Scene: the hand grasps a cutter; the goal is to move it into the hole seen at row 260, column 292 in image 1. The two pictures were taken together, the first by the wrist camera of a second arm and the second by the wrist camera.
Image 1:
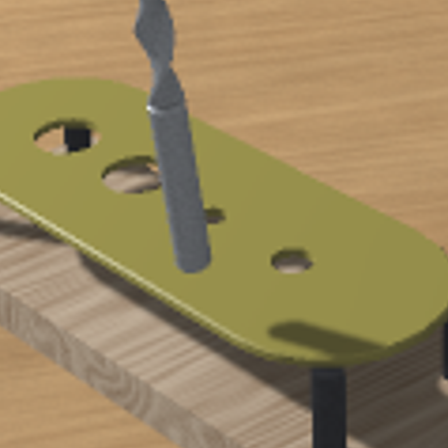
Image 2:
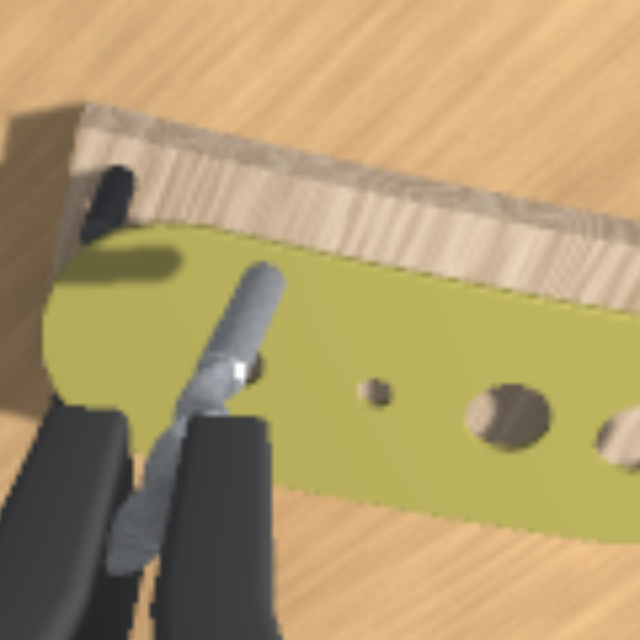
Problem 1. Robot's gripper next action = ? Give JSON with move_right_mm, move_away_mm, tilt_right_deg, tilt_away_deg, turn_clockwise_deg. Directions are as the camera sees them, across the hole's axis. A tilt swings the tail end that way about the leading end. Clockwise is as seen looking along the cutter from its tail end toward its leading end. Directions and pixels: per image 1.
{"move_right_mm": 14.6, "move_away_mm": 12.5, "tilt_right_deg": 4, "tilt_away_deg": 12, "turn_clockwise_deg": 0}
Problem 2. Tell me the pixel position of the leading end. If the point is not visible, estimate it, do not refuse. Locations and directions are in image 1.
(194, 262)
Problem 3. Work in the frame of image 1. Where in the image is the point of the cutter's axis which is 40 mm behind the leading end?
(157, 49)
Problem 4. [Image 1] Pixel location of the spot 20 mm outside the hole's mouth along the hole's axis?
(288, 145)
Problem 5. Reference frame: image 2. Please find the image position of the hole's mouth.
(239, 365)
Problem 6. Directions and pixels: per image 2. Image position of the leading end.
(264, 281)
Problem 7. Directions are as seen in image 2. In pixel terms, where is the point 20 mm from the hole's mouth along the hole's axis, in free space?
(223, 457)
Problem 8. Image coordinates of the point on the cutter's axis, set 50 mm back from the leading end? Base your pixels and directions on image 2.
(180, 455)
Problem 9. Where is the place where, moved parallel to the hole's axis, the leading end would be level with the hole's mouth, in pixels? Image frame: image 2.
(269, 245)
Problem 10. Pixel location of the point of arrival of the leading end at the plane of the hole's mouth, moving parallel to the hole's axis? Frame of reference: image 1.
(197, 313)
